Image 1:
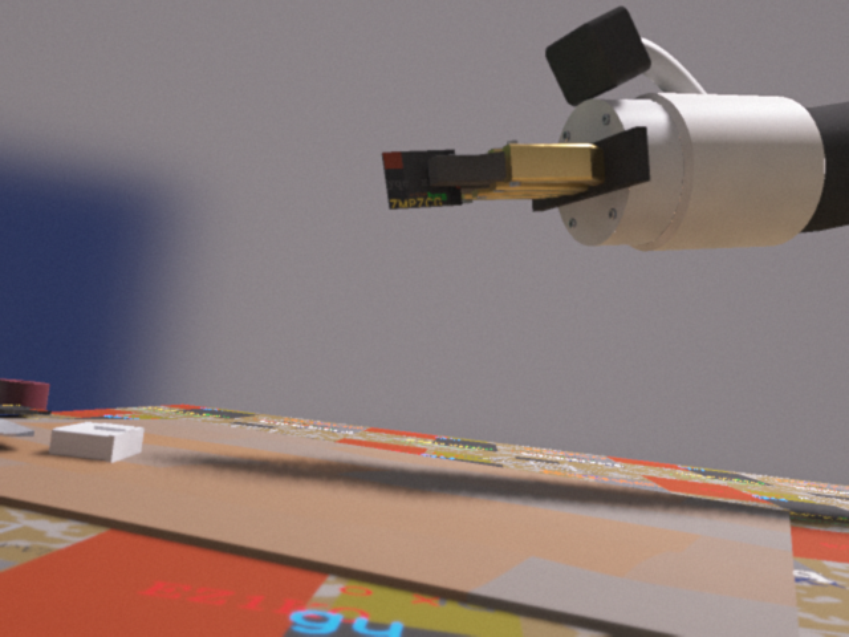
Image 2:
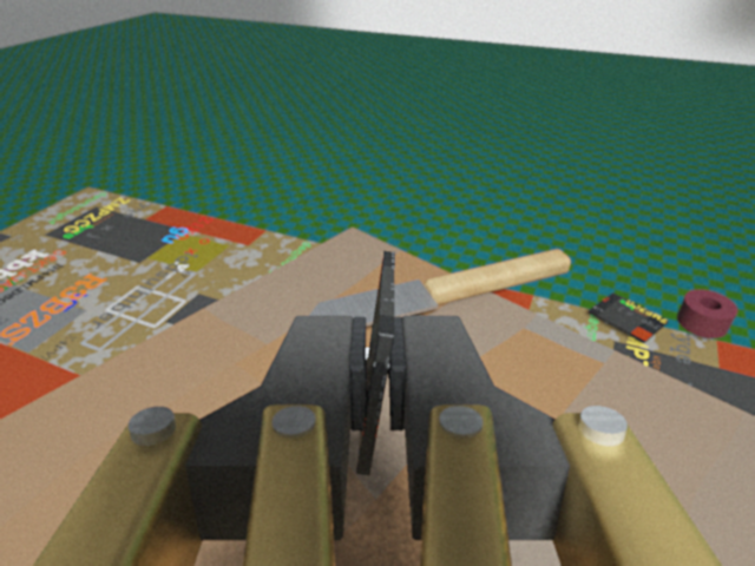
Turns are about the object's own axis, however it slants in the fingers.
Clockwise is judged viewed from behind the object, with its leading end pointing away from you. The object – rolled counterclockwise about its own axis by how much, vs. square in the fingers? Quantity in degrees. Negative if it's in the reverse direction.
-8
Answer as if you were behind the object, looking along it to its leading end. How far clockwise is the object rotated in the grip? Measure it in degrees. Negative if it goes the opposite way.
8
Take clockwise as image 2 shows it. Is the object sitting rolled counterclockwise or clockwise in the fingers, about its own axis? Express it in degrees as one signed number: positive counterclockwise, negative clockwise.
-8
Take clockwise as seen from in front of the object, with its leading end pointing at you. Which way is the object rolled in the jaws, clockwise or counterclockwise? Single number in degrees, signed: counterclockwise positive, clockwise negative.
8
